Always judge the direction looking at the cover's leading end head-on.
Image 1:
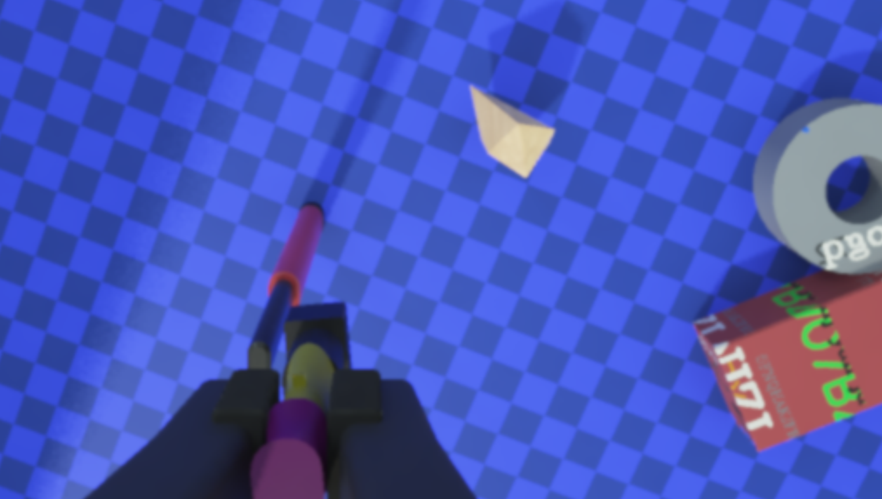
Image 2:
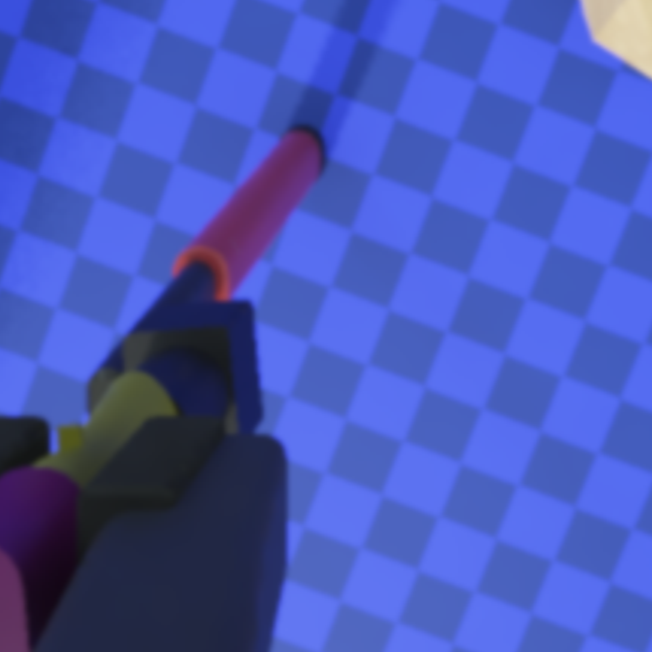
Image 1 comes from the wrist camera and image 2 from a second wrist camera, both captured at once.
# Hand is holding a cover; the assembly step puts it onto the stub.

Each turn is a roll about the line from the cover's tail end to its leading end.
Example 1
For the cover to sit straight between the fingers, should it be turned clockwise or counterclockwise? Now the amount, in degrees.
counterclockwise, 5°
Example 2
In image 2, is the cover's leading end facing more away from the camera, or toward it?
away
